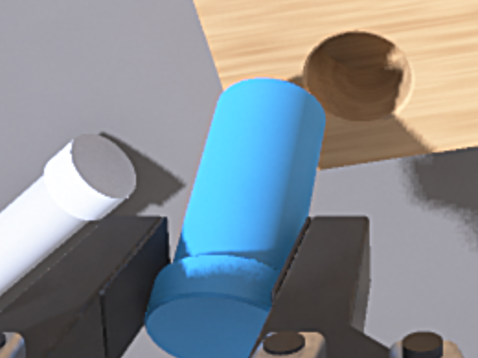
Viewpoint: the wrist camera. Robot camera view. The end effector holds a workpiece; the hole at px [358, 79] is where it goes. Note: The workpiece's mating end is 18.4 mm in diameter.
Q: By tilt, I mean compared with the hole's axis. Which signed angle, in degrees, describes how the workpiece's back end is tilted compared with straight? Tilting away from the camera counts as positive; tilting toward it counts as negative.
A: +16°
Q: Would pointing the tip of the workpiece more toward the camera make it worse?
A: Yes
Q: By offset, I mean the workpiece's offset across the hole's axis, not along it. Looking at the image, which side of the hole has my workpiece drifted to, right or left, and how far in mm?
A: Left, 14 mm
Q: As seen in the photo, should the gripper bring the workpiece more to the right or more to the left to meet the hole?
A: It should bring it more to the right.
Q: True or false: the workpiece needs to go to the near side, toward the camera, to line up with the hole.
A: True
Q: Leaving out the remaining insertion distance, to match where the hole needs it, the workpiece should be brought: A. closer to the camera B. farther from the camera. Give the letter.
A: A
